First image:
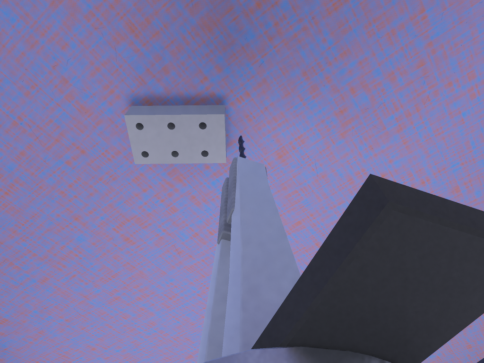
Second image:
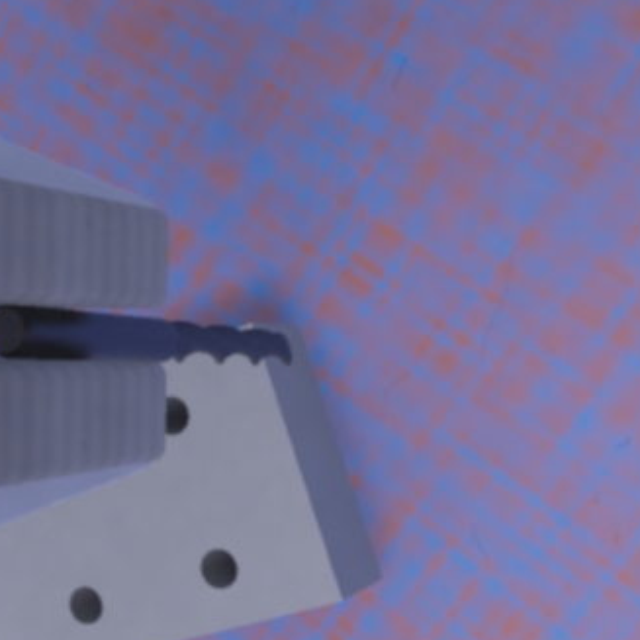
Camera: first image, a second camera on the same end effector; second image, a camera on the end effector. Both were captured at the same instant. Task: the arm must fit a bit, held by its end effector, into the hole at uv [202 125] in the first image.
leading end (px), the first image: (241, 138)
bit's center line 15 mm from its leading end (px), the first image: (242, 148)
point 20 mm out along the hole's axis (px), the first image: (200, 138)
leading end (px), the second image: (283, 348)
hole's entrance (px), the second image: (171, 415)
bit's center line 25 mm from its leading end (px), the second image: (196, 343)
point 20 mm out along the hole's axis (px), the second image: (102, 423)
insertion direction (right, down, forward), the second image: [0.51, 0.01, 0.86]
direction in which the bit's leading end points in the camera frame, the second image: [0.50, 0.03, 0.87]
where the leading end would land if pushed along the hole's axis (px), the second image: (344, 348)
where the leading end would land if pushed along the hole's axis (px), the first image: (240, 124)
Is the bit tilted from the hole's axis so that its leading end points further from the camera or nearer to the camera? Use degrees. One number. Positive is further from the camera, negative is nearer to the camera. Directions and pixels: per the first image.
1
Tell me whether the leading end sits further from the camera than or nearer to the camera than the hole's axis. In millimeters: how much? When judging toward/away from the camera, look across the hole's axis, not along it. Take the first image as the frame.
nearer, 4.1 mm
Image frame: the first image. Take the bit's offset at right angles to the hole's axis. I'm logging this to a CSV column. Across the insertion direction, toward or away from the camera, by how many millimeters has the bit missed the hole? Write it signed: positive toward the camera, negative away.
4.1
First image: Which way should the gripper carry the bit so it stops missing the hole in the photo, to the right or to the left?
It should carry it to the left.
